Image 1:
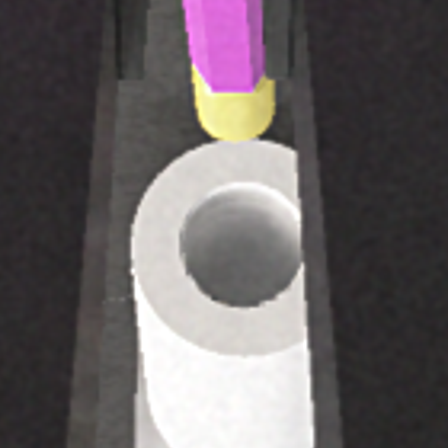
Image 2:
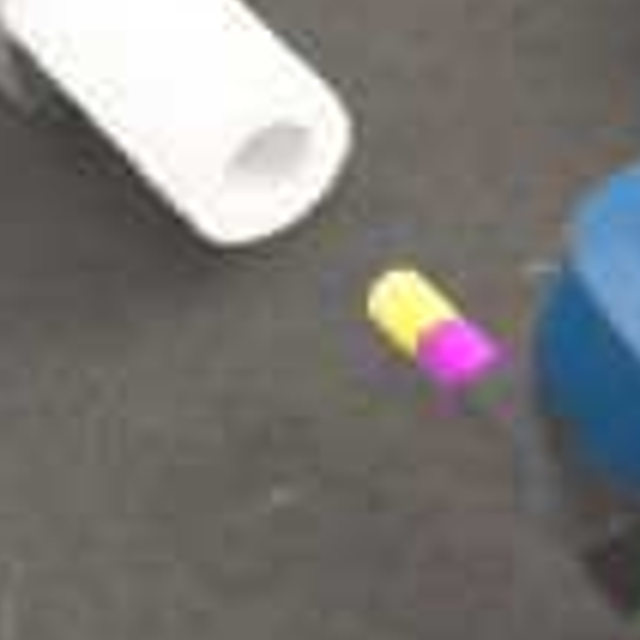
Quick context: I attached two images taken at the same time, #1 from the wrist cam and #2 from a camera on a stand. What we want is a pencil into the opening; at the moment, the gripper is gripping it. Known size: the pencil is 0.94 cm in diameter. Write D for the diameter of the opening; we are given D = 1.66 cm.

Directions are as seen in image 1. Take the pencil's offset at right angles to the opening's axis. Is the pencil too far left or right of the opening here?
left

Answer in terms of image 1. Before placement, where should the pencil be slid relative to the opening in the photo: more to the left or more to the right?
It should be slid more to the right.

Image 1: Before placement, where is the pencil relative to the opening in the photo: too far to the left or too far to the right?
It's too far to the left.

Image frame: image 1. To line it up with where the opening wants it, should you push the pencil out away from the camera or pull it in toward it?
Pull in

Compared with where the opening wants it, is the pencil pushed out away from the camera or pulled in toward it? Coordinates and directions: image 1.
Pushed out

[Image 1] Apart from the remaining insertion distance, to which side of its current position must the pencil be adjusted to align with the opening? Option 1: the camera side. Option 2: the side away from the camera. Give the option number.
1

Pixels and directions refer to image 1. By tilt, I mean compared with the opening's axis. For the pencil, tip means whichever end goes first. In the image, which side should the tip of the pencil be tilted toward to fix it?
Left
